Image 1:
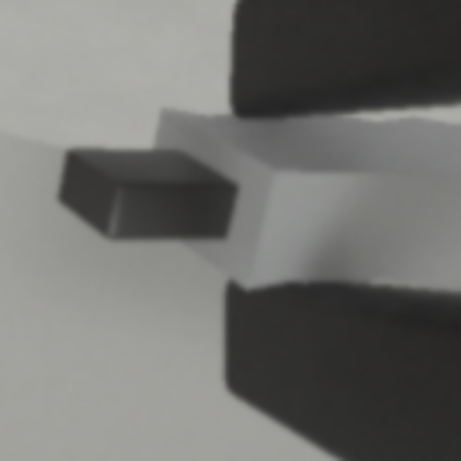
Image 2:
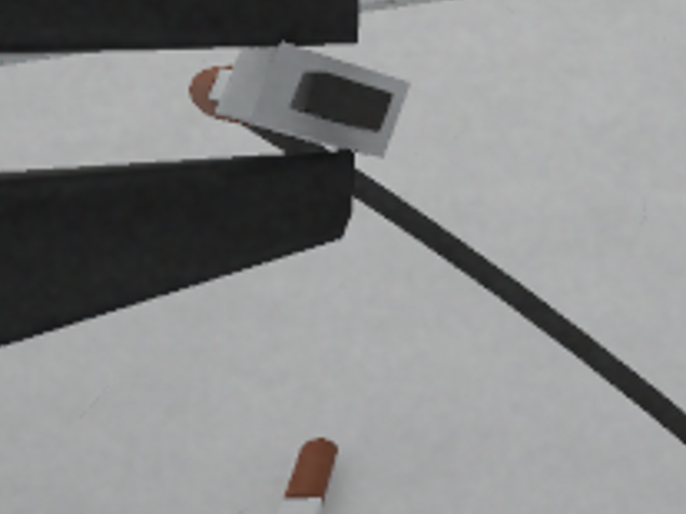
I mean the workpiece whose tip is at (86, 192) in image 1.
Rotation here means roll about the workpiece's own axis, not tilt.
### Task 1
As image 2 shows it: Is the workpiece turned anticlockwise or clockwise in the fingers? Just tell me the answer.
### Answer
Clockwise
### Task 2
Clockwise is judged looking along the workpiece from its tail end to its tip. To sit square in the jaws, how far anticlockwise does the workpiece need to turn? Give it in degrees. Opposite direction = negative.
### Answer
-19.5
